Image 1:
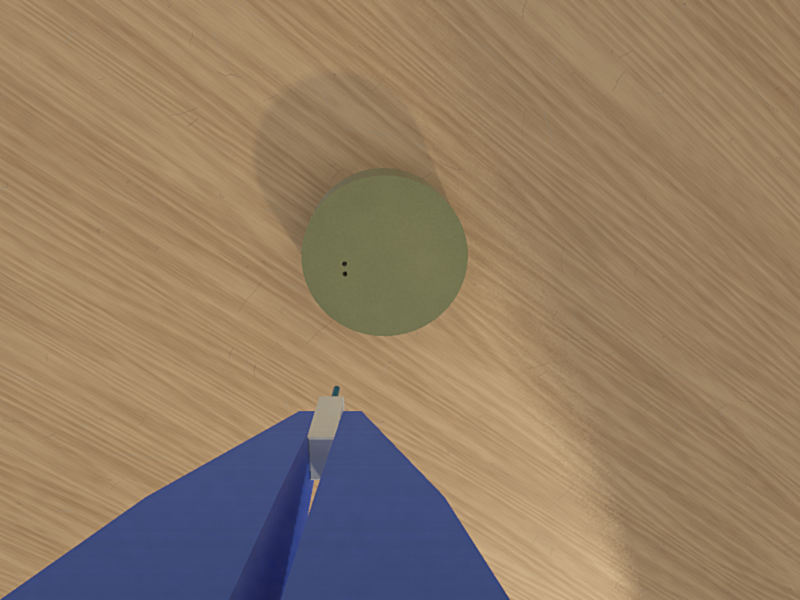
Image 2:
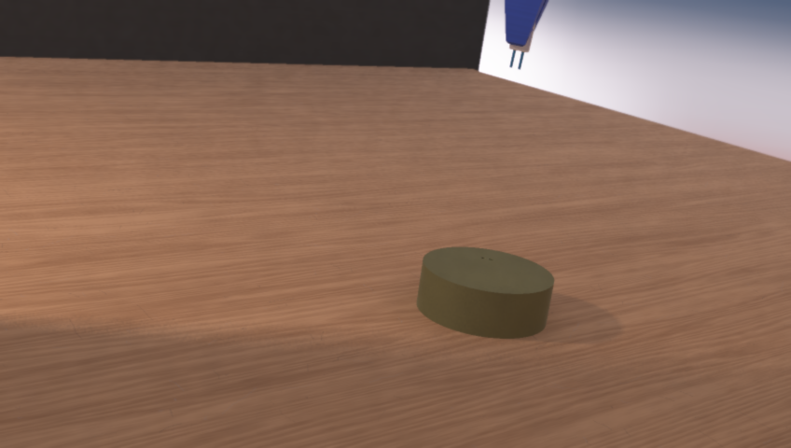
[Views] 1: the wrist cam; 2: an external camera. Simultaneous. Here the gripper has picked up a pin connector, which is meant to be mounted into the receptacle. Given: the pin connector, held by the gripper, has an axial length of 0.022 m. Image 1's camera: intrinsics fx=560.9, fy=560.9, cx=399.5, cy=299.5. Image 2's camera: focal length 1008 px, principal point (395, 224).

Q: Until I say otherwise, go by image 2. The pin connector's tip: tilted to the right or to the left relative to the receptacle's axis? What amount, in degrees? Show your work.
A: Tip at (514, 68)
10 mm back along its center line: (520, 44)
If it were straight, that would be at (518, 44)
The difference has a component of 1.3 px to the right
At about 2.46 px/mm, that's 1.3 / 2.46 = 0.5 mm
Its rear end leans asin(0.5 / 10) = 3° that way, so its tip points to the left
So: 3 degrees left
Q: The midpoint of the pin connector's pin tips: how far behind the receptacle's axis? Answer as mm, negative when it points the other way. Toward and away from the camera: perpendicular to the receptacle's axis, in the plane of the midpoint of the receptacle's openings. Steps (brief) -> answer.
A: Image 2: tip at (514, 68), receptacle at (486, 258)
Image 1: tip at (336, 396), receptacle at (344, 268)
Let g be the gap along the axis, d the offset away from image 2's camera, and s the offset to the right in image 2
s ≈ -1.7 mm
In image 2 it looks 78.7 mm out along the axis: 0.95 g + 0.3 d = 78.7
In image 1 it looks 1.8 mm across the axis (right is positive): -0.96 d - 0.28 s = 1.8
Solving: g = 83.3 mm, d = -1.4 mm
So: -1.4
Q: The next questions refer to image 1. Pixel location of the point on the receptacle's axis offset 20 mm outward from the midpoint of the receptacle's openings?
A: (342, 287)
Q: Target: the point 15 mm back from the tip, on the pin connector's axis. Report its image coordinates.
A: (327, 436)
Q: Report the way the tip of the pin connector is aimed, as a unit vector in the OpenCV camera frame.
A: [0.00, -0.30, 0.96]
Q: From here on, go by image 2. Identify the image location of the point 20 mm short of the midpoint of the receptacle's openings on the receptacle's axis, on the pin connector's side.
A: (494, 214)
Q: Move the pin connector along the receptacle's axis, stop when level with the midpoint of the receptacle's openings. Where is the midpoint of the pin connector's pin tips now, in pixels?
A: (482, 258)
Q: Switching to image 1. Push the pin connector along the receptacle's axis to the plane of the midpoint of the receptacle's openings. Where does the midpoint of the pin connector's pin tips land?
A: (349, 273)
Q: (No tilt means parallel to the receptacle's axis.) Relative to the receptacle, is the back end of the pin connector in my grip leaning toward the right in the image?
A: No
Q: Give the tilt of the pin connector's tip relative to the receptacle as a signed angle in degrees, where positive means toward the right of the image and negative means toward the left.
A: +3°
